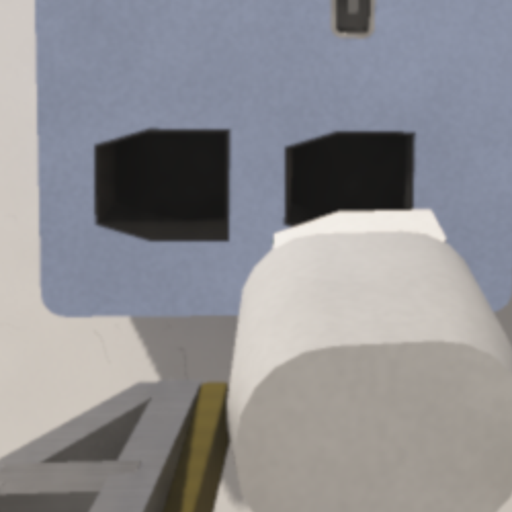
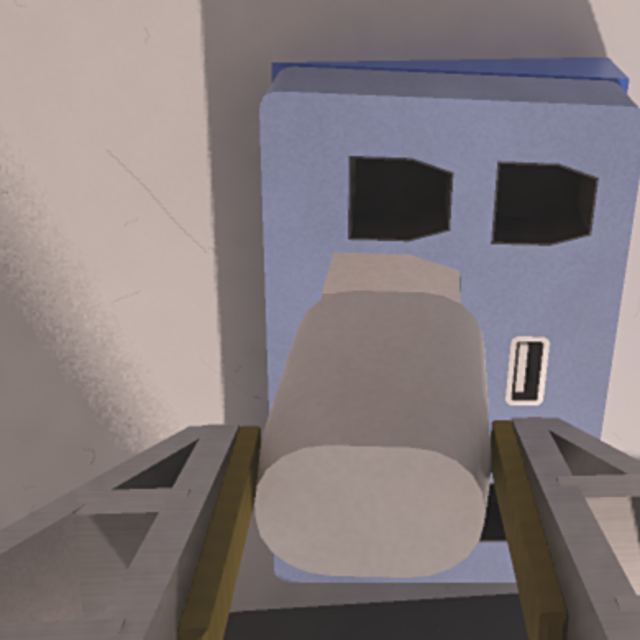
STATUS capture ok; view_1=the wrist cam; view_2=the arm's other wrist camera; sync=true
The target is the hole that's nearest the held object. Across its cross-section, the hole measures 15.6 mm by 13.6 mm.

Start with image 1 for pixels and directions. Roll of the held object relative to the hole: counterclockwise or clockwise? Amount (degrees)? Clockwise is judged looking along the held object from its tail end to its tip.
1° counterclockwise

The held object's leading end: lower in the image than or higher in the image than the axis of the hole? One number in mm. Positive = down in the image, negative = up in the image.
1

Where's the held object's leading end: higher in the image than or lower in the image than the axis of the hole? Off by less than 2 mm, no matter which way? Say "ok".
ok

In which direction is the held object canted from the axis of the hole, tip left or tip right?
Left

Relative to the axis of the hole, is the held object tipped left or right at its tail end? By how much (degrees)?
3° right
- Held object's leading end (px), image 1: [353, 276]
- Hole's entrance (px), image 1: [349, 186]
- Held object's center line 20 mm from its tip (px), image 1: [368, 354]
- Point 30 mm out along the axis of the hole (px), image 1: [352, 253]
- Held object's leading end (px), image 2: [396, 301]
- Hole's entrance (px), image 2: [400, 200]
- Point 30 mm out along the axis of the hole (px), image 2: [397, 291]
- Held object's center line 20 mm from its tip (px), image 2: [384, 400]
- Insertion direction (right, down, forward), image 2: [-0.05, -0.38, 0.92]
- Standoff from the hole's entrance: 34 mm
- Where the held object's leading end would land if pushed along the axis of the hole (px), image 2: [400, 194]
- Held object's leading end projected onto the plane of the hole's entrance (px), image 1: [349, 194]

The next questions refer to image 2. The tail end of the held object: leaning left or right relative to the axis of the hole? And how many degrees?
3° left

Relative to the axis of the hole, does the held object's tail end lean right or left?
Left
